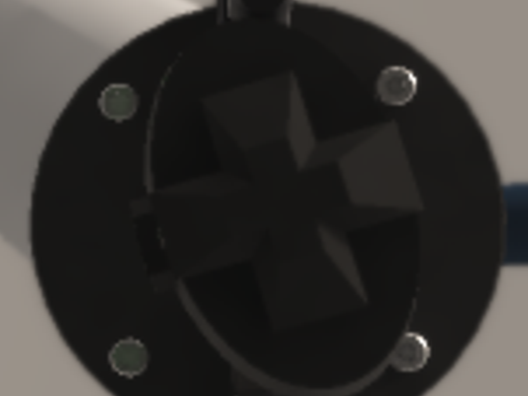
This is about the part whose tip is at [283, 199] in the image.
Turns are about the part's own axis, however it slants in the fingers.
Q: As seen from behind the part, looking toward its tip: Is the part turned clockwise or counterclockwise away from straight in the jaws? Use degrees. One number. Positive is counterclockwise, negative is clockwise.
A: -15
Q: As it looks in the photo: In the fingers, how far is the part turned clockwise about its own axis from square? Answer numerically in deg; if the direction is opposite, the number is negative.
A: -15
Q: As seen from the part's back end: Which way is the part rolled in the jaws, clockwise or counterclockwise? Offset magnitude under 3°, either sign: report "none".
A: Clockwise
